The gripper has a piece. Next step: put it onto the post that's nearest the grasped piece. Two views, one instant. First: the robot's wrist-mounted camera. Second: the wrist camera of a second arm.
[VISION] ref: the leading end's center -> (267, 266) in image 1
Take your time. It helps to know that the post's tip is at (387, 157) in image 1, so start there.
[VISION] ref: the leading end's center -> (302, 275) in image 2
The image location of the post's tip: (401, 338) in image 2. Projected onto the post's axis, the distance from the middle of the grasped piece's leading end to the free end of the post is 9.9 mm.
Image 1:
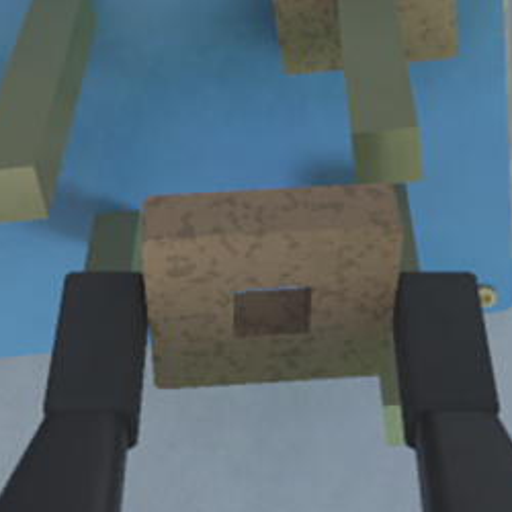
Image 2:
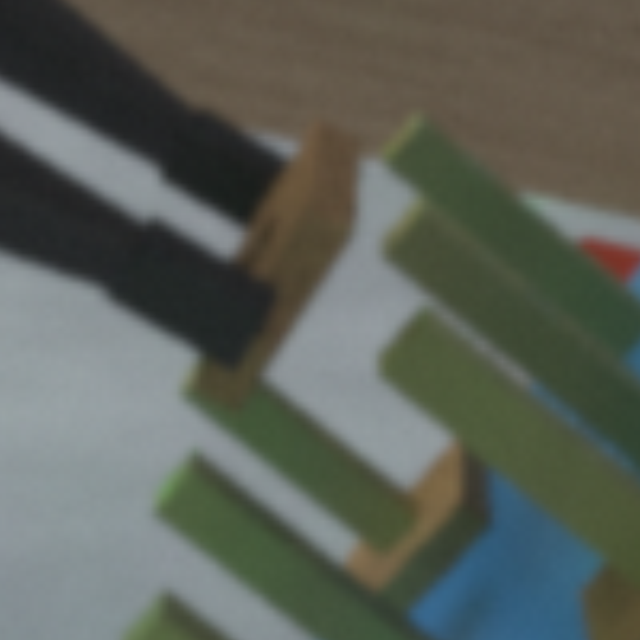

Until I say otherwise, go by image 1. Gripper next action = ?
Tilt the piece's tail end 4 degrees to the left and 10 degrees toward the viewer, pivoting on its leading end. Twist it 7 degrees anticlockwise, as seen from its tail end. Move the piece 13.9 mm to the right and 5.8 mm toward the viewer. Then guide it straight on.
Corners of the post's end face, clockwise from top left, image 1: (350, 133), (419, 126), (423, 180), (356, 187)
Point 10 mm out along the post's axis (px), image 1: (396, 217)
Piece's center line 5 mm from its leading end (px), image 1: (271, 306)
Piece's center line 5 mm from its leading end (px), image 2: (262, 254)
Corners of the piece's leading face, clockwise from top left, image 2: (364, 139), (357, 233), (236, 418), (253, 314)
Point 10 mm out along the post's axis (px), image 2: (328, 279)
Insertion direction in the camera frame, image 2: [0.76, 0.62, 0.18]
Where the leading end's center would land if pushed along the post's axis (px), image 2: (370, 332)
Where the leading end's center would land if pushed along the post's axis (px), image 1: (267, 205)
